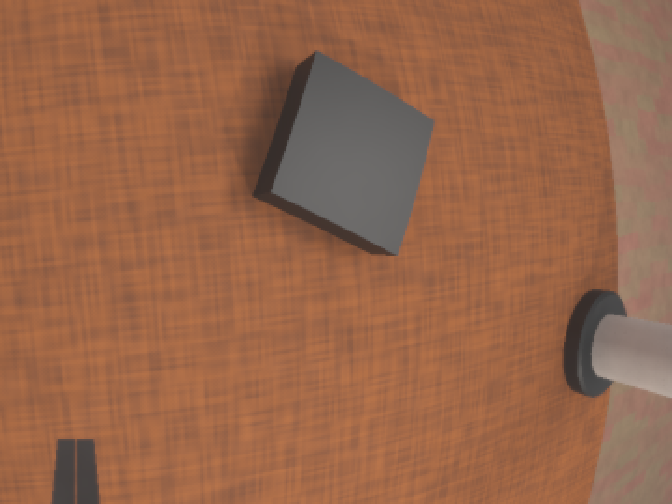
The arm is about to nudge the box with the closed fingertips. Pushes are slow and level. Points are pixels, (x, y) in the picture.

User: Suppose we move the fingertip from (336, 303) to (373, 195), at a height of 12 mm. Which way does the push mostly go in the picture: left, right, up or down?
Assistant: up

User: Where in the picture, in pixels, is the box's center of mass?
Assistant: (348, 156)

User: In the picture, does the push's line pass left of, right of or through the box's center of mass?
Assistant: Right of it

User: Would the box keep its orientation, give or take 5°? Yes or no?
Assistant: No
